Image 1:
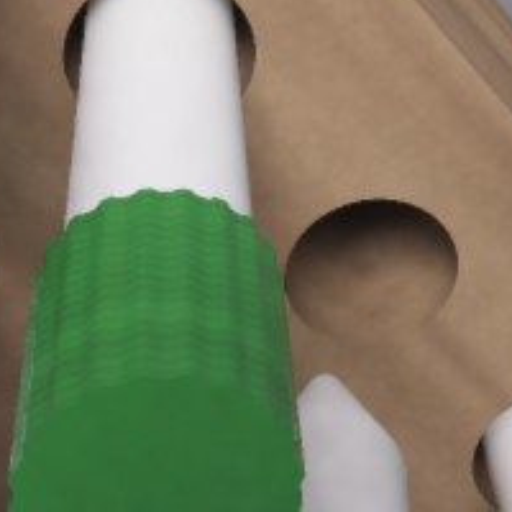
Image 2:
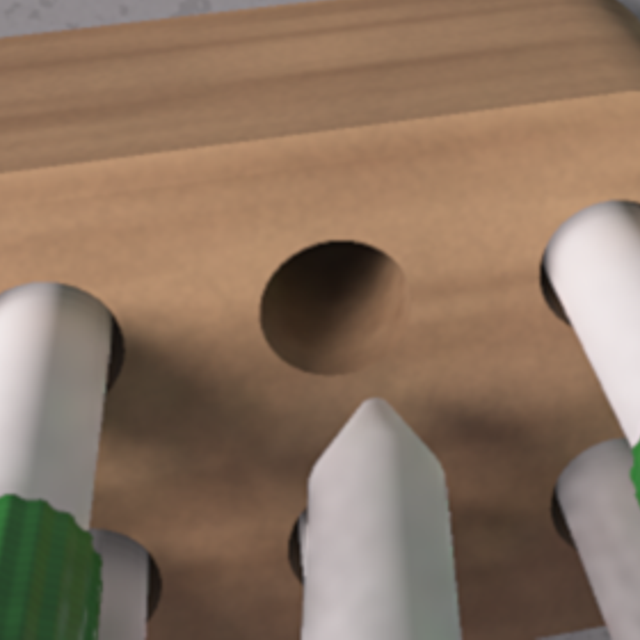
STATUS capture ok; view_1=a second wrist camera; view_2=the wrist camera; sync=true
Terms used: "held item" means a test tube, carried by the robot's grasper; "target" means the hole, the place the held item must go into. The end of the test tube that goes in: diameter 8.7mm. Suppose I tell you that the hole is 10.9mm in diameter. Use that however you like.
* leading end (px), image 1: [324, 390]
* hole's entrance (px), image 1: [372, 273]
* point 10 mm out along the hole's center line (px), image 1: [394, 383]
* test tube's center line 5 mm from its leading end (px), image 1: [326, 445]
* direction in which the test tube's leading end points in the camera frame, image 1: [-0.06, -0.31, 0.95]
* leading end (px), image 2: [375, 411]
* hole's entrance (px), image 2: [336, 308]
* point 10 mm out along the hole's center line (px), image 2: [351, 392]
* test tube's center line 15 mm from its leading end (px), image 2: [379, 574]
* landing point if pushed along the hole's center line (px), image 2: [367, 373]
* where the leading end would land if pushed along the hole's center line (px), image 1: [317, 340]
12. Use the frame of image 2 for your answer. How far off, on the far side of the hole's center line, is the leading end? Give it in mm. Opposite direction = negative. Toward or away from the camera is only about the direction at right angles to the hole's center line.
+5.7
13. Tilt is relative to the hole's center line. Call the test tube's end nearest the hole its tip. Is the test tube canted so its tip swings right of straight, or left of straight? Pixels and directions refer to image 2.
Right
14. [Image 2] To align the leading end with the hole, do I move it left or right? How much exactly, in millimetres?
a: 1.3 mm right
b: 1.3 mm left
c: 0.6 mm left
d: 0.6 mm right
b
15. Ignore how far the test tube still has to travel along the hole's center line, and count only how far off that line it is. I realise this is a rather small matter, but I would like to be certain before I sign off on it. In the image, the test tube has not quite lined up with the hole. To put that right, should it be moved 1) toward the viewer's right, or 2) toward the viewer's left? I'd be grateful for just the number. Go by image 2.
2
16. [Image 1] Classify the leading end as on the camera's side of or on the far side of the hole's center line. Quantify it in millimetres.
far side, 4.3 mm
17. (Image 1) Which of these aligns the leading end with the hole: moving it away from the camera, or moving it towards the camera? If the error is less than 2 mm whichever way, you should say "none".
towards
